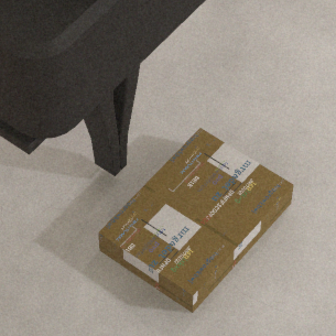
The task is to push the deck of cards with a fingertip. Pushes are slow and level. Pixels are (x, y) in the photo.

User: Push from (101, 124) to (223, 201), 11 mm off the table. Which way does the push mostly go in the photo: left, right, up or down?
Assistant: right

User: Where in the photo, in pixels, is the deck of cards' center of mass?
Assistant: (196, 217)

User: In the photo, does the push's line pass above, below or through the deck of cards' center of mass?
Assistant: Above it

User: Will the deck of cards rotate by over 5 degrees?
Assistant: Yes
